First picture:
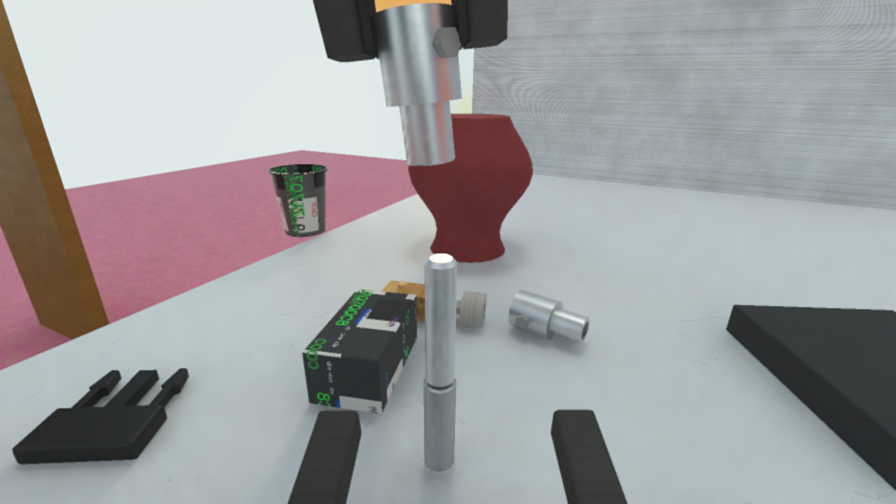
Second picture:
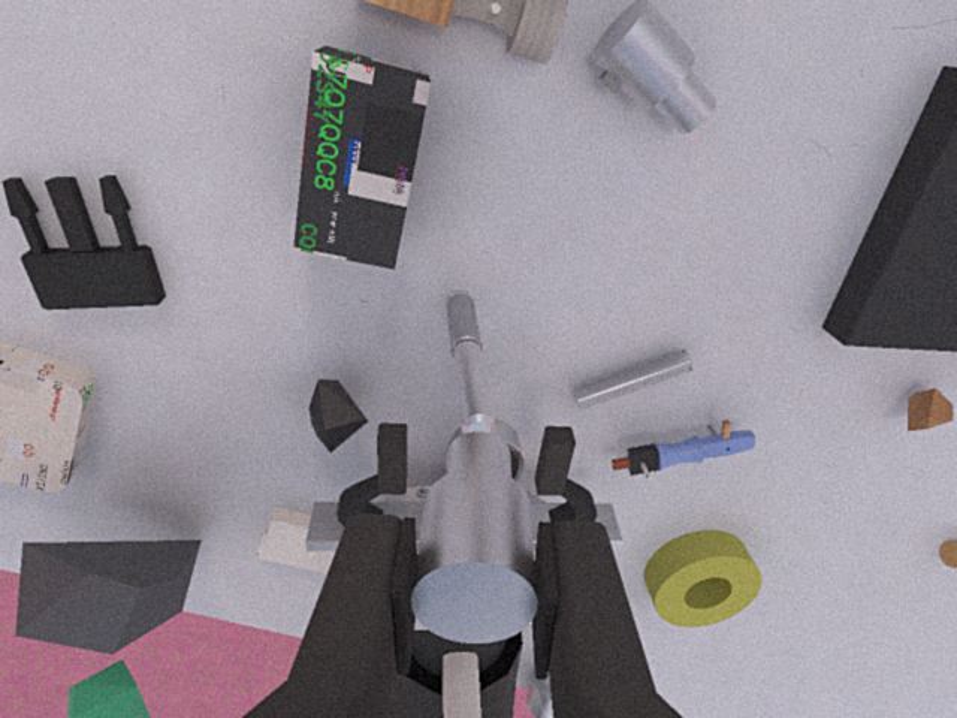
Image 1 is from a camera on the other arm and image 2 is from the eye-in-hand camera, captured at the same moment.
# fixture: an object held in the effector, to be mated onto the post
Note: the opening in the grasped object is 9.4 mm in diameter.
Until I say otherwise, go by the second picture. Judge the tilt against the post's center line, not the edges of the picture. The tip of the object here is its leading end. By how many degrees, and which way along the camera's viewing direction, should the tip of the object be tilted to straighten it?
1.5° toward the camera
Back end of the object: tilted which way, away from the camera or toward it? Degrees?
Toward the camera, 1.5°
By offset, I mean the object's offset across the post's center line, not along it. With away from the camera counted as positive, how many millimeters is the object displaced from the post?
-12.4 mm
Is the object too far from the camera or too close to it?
Too close to the camera, by 12.4 mm.
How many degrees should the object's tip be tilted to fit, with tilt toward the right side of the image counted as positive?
-6.5°
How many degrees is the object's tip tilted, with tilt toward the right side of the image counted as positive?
6.5°
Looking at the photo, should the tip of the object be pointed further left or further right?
It should be pointed further left.
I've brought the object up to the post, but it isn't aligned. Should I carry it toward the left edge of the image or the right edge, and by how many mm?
The right edge, 0.9 mm
